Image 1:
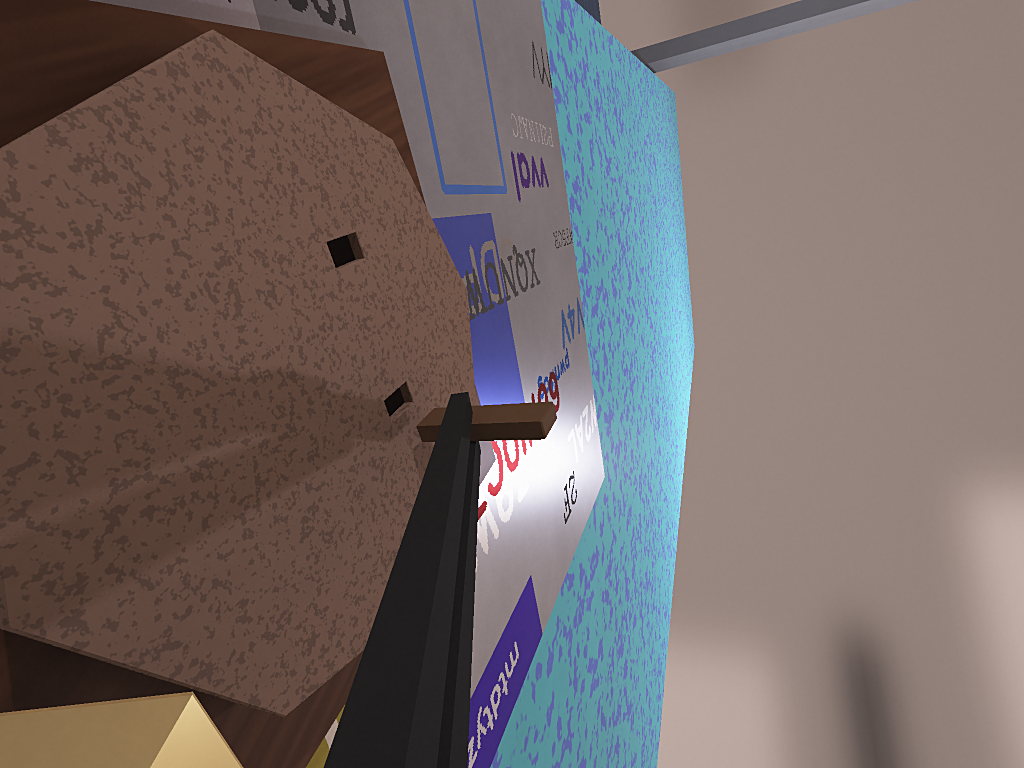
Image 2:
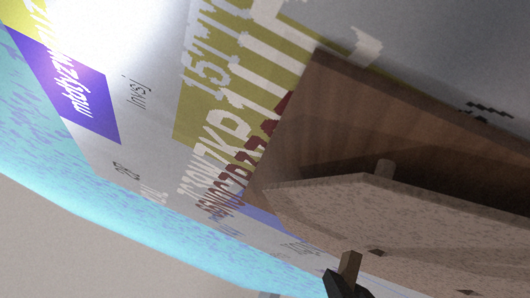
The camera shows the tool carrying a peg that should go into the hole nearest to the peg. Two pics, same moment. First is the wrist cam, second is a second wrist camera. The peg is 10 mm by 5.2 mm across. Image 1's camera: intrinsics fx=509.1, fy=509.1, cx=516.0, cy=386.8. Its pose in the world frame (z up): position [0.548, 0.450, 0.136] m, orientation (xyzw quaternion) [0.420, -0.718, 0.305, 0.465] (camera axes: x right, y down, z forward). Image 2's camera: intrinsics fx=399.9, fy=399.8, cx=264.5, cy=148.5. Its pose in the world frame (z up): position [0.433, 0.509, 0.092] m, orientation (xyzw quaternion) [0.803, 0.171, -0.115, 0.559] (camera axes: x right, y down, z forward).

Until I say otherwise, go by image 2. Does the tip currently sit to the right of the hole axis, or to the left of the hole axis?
left
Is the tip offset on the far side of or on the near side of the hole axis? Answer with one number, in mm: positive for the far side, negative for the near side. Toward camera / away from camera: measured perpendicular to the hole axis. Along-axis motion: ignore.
0
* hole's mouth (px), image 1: [399, 401]
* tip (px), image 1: [427, 424]
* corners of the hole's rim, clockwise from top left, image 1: [384, 401], [406, 381], [413, 402], [392, 422]
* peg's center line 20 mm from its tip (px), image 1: [489, 422]
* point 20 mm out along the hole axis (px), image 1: [464, 398]
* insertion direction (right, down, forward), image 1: [-0.92, 0.05, 0.38]
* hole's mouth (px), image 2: [379, 253]
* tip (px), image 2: [352, 253]
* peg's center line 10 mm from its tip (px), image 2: [346, 276]
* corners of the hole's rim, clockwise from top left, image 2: [366, 251], [378, 248], [392, 255], [380, 257]
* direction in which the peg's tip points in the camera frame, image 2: [0.34, -0.86, 0.38]
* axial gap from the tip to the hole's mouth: 4 mm
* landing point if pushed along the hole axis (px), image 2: [355, 244]
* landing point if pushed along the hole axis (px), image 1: [415, 425]
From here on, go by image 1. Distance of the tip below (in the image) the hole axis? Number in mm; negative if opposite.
+7
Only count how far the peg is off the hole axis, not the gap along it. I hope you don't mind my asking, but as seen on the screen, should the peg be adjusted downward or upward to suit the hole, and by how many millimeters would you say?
Upward, 7 mm
